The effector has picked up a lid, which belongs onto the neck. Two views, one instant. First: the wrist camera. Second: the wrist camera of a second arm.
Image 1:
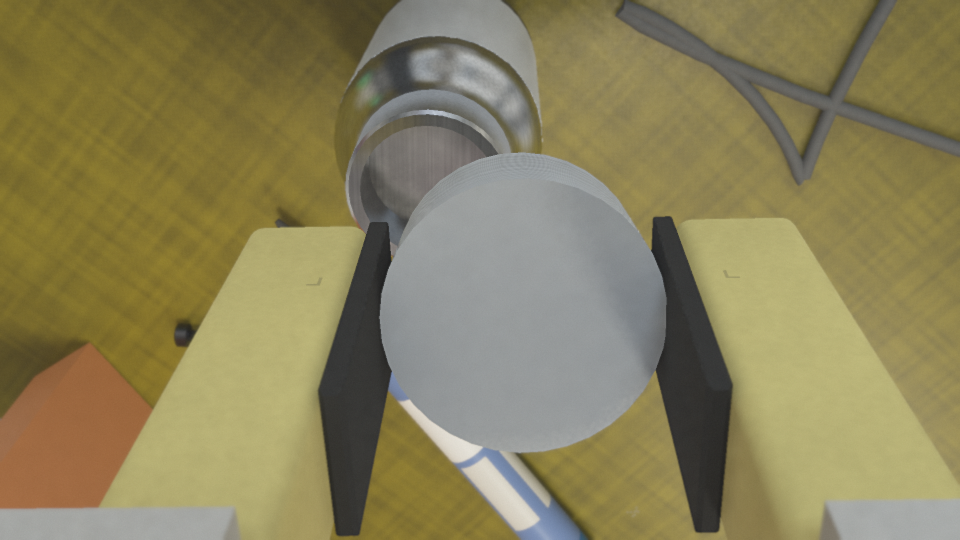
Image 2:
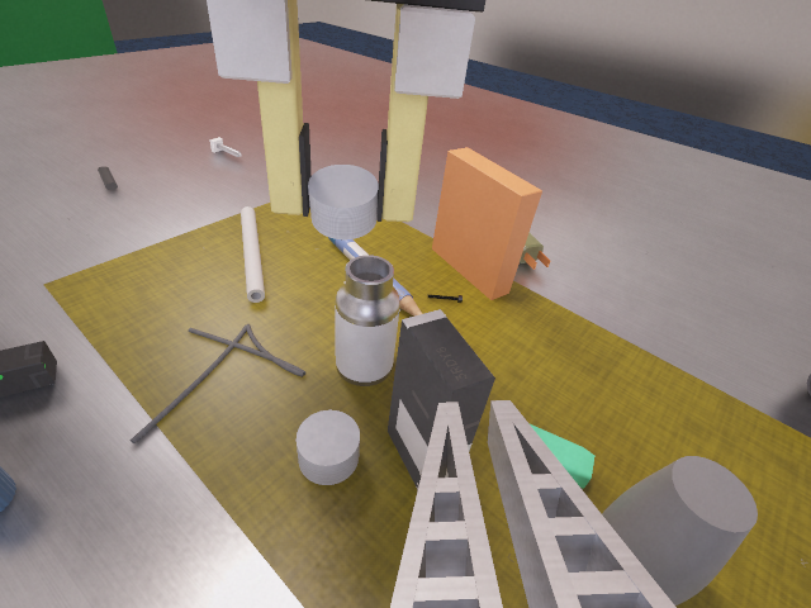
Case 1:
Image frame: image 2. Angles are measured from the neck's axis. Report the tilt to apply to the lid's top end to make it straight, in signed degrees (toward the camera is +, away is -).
-11.2°
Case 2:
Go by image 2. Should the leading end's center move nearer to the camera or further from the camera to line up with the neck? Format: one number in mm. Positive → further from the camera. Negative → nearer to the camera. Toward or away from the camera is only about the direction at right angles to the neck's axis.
0
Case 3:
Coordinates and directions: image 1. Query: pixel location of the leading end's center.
[519, 274]
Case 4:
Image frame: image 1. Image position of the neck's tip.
[428, 191]
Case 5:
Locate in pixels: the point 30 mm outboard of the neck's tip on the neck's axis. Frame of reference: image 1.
[410, 285]
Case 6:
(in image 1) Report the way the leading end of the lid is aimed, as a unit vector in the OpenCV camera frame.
[0.01, -0.26, 0.97]
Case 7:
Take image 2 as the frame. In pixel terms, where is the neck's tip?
[369, 268]
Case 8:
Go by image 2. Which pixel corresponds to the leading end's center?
[344, 217]
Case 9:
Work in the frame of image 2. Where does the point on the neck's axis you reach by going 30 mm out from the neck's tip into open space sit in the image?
[373, 215]
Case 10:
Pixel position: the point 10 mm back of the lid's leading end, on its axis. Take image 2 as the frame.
[343, 200]
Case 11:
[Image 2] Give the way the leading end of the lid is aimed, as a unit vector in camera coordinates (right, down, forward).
[-0.07, 0.62, 0.78]
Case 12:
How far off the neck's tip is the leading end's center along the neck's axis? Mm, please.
28 mm
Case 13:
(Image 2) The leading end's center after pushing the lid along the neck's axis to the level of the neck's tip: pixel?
[343, 267]
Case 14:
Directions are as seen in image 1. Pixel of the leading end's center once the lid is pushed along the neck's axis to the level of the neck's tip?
[517, 188]
